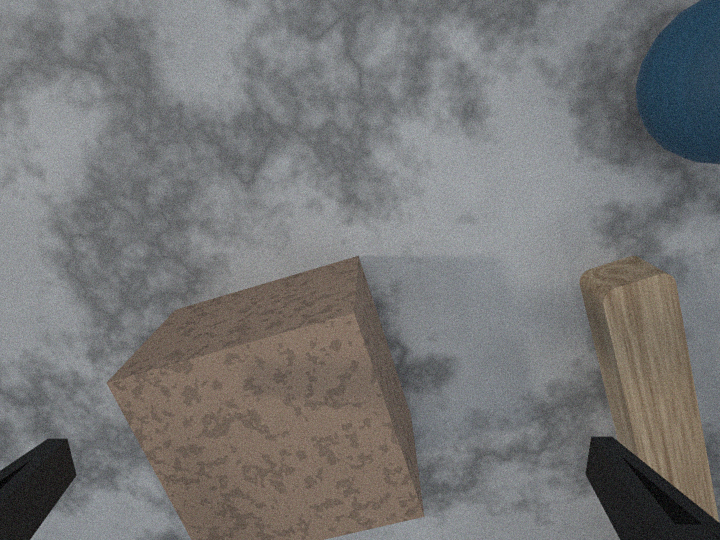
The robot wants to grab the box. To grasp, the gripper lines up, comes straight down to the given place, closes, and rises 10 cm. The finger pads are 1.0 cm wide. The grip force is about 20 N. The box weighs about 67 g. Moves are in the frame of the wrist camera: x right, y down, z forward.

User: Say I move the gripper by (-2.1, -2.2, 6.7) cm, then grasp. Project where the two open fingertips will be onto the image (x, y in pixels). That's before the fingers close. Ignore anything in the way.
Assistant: (125, 321) and (436, 318)

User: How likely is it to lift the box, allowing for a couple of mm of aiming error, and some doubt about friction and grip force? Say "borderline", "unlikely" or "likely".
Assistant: likely

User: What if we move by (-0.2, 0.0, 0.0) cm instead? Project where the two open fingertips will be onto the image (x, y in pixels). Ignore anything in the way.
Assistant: (62, 457) and (578, 455)

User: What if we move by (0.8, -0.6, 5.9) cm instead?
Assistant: (200, 372) and (530, 370)

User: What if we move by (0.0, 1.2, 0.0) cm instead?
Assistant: (72, 514) and (588, 514)

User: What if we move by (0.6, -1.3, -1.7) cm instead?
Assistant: (46, 423) and (668, 420)
